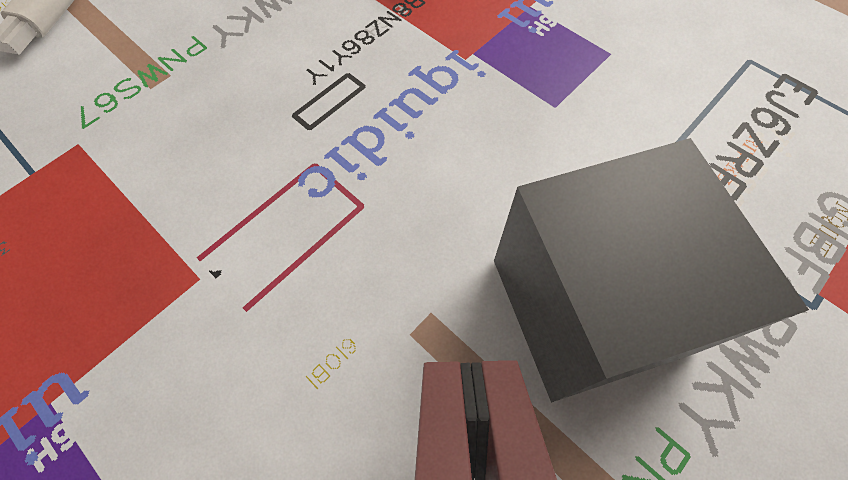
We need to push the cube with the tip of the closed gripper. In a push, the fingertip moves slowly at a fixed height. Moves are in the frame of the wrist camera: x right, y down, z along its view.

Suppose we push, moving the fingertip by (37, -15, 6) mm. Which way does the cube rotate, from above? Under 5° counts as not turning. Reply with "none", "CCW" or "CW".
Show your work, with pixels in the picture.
The push goes from (469, 393) to (602, 330).
In the picture, it goes mostly right.
The center of mass is at (615, 279). Projected to the push's height, it's at (631, 265).
The push's line passes below the center of mass.
Pushing right, below the center of mass, turns it counterclockwise.
Answer: CCW

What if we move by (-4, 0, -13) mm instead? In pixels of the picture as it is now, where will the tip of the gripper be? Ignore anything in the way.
(456, 412)
